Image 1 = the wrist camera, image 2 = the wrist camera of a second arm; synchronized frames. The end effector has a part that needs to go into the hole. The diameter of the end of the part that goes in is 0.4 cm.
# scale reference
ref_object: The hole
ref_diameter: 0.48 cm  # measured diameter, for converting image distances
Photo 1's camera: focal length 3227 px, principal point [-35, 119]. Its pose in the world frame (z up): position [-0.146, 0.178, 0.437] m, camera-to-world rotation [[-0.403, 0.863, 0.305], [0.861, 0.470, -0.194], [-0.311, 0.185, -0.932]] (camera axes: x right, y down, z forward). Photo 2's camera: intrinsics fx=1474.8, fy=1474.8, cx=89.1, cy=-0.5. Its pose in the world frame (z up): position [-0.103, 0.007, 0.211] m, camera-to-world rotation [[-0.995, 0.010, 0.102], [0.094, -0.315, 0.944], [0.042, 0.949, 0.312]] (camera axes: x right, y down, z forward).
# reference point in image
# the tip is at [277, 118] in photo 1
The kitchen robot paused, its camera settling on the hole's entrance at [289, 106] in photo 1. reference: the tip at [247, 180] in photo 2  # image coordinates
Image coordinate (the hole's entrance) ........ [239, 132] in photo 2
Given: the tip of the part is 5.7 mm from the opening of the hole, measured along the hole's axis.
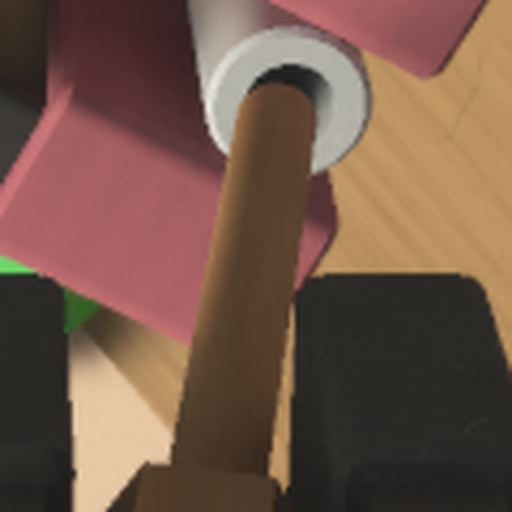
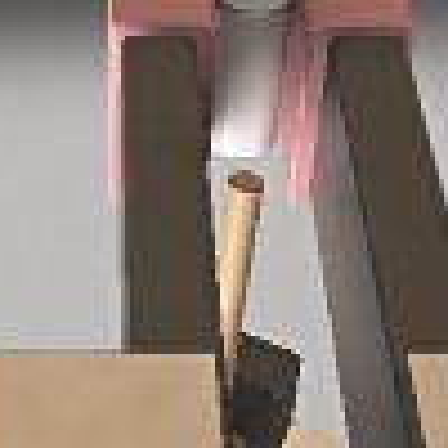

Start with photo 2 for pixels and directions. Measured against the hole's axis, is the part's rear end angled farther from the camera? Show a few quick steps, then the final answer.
Tip at [247, 180]
20 mm back along its center line: [227, 310]
If it were straight, that would be at [235, 292]
The difference has a component of 19.6 px closer to the camera
At about 6.58 px/mm, that's 19.6 / 6.58 = 3.0 mm
Its rear end leans asin(3.0 / 20) = 9° that way, so its tip points farther from the camera
Answer: No

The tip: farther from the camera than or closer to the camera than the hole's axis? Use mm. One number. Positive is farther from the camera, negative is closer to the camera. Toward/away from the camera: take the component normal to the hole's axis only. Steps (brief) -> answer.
Photo 2: tip at [247, 180], hole at [239, 132]
Photo 1: tip at [277, 118], hole at [289, 106]
Let g be the gap along the axis, d the offset away from photo 2's camera, and s the offset to the right in photo 2
s ≈ 1.4 mm
In photo 2 it looks 5.3 mm out along the axis: 0.71 g - 0.71 d = 5.3
In photo 1 it looks 0.4 mm out along the axis: 0.42 g + 0.5 d - 0.76 s = 0.4
Solving: g = 5.6 mm, d = -1.8 mm
Answer: -1.8

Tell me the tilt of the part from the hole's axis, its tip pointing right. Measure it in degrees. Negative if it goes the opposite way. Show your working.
Tip at [247, 180]
20 mm back along its center line: [227, 310]
If it were straight, that would be at [235, 292]
The difference has a component of 6.6 px left
At about 8.32 px/mm, that's 6.6 / 8.32 = 0.8 mm
Its rear end leans asin(0.8 / 20) = 2° that way, so its tip points right
Answer: +2

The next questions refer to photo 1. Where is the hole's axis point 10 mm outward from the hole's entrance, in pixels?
[308, 190]

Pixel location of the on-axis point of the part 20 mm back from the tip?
[246, 298]

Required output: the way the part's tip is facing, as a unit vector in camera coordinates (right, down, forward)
[0.15, -0.39, 0.91]

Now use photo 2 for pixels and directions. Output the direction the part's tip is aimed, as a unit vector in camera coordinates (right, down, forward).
[0.06, -0.85, -0.53]

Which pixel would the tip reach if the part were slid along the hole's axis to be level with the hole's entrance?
[250, 145]

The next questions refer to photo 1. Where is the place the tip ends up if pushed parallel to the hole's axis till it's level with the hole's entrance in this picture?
[267, 72]
